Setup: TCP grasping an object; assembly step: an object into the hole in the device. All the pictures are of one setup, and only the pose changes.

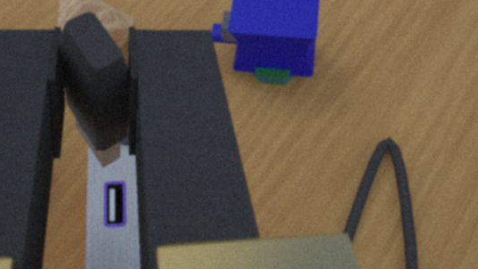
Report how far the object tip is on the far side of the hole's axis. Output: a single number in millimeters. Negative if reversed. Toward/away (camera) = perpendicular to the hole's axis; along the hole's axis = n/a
-3.9
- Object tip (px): (98, 141)
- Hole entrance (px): (115, 203)
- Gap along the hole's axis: 51.5 mm

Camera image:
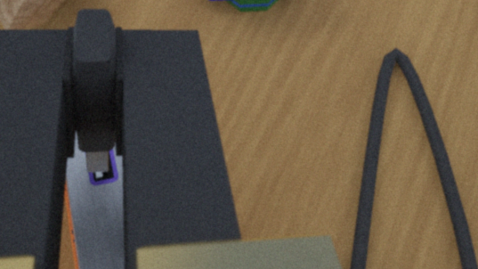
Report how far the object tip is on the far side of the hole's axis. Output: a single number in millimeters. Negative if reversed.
-2.9
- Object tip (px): (97, 146)
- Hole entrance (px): (100, 156)
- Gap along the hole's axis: 11.3 mm

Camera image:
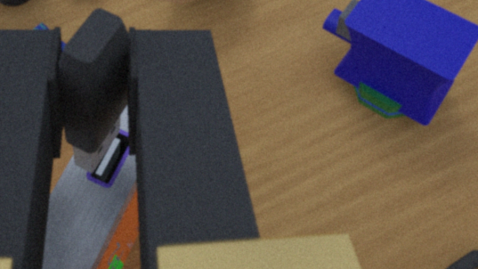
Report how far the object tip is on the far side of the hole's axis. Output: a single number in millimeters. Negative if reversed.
-0.4
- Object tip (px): (98, 146)
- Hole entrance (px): (111, 156)
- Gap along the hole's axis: 9.4 mm

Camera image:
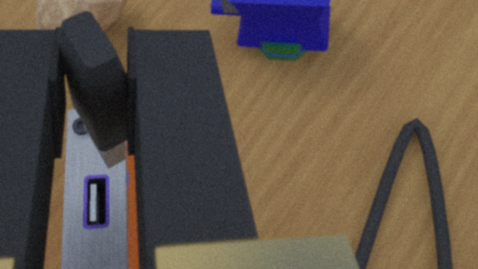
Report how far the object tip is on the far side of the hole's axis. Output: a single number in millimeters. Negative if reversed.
2.9
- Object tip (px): (104, 142)
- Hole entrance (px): (96, 201)
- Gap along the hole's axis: 28.6 mm

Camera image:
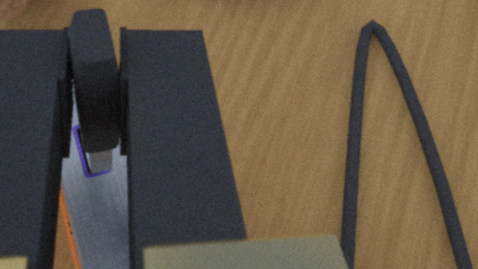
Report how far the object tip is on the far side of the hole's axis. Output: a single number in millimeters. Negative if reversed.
-4.6
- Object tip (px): (97, 146)
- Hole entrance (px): (92, 148)
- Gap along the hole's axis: 11.3 mm

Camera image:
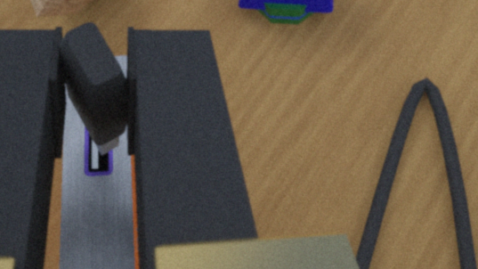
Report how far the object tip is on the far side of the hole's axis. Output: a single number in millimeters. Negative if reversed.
0.1
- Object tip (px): (97, 128)
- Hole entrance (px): (98, 148)
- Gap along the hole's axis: 10.2 mm

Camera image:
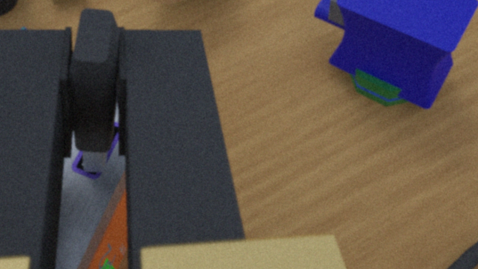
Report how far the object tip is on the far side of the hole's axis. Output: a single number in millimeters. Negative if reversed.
-0.1
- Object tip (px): (98, 146)
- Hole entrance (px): (98, 147)
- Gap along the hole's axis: 0.4 mm

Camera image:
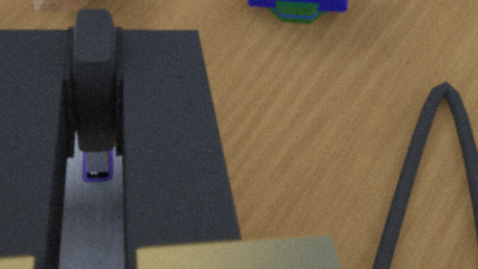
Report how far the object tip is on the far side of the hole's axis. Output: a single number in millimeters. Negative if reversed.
0.0
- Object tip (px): (97, 146)
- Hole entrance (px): (98, 152)
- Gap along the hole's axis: 2.7 mm
